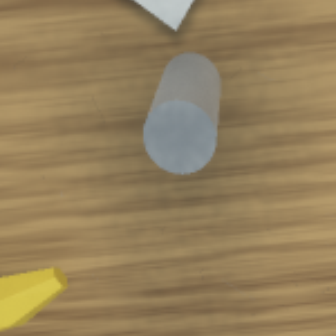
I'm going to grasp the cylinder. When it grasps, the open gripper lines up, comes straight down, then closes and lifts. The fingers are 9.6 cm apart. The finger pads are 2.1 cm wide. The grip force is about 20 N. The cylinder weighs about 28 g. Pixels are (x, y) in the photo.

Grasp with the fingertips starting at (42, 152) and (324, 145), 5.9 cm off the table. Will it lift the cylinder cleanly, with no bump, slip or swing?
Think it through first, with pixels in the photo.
Way in: clear.
The fingers overlap it by 1.3 cm from their tips.
Width at the pads: 2.3 cm
Once gripped, the pads press on it head-on.
Weight: about 28 g
Center of mass: (186, 108), 0.5 cm horizontally from the middle of where it's gripped
The pads can hold that.
Answer: Yes
